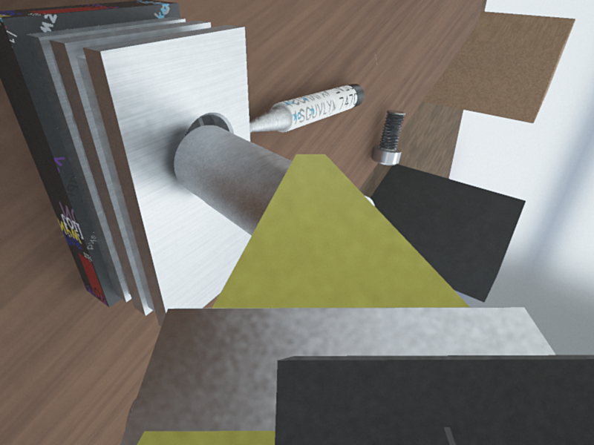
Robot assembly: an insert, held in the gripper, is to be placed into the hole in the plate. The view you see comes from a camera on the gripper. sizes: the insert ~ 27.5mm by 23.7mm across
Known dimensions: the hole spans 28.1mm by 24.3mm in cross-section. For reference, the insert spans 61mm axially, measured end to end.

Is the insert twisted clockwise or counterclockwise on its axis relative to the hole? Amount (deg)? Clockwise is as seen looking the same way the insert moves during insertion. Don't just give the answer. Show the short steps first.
Across its leading end, its midline runs from (200,120) to (211,194)
Matched to the hole, that would run from (201,120) to (210,194)
So it's rolled about 1° counterclockwise
Answer: Counterclockwise, 1 degree
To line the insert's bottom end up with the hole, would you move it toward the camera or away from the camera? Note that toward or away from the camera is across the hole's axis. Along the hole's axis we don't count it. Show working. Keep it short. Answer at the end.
Leading end at (206,159), hole at (209,149)
Gap along the axis ≈ 4.6 mm
Pushed straight in, it lands at (196,156)
Its miss has a component of 10.2 px toward the camera
Scale that way ≈ 2.03 px/mm
Offset = 10.2 / 2.03 = 5.0 mm
Answer: Away
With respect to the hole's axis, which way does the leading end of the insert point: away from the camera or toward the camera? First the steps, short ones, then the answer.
If it were straight, the insert would be seen about 48° from end-on
It's seen about 38° from end-on
Its tail end leans 48 - 38 = 10° toward the camera, so its leading end points away from the camera
Answer: Away
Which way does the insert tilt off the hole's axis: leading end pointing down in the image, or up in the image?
Up
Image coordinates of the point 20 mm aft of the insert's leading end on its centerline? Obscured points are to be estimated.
(242,180)
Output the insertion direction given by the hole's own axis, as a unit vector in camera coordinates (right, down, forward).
[-0.82, -0.34, 0.46]
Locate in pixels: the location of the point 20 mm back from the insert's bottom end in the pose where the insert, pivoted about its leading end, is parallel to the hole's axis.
(251,176)
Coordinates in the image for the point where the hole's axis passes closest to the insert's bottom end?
(219,153)
